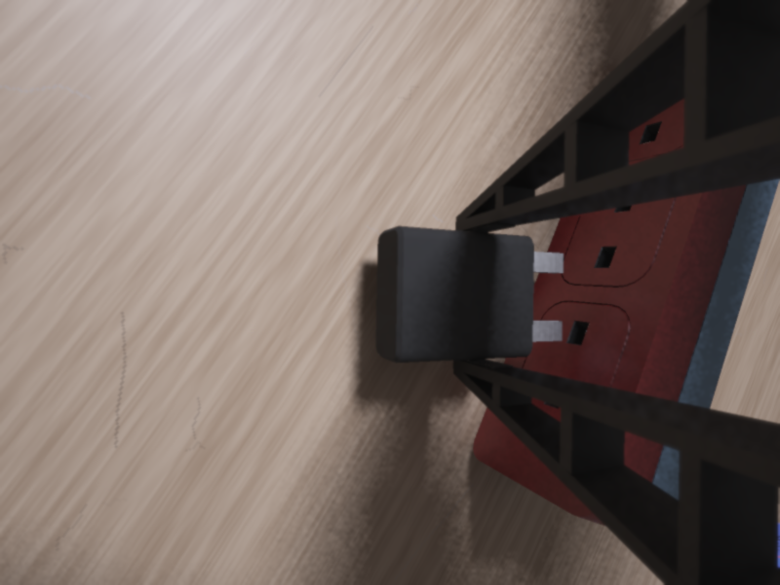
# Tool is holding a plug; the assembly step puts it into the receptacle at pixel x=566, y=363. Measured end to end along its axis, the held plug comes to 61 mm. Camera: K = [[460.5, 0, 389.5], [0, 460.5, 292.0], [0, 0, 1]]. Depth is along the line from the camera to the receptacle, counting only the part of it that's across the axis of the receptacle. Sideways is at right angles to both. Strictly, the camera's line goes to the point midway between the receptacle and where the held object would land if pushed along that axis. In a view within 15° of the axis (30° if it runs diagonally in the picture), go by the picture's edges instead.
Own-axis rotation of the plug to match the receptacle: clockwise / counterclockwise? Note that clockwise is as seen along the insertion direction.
Clockwise

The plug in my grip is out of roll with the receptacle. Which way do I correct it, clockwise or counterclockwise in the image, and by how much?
Clockwise, by 2°.

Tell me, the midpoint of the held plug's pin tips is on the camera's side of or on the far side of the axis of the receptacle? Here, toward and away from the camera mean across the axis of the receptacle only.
Far side

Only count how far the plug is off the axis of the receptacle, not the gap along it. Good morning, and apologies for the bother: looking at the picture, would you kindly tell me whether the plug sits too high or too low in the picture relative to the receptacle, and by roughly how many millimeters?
Too high, by 17.0 mm

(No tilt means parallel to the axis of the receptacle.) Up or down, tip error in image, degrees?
Up 25°

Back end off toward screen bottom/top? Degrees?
Toward screen bottom, 25°
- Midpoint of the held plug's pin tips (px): (559, 297)
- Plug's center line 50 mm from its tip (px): (422, 294)
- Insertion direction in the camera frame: [0.78, 0.43, 0.45]
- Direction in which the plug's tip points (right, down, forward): [0.92, 0.02, 0.38]
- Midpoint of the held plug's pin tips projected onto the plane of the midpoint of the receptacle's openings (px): (581, 311)
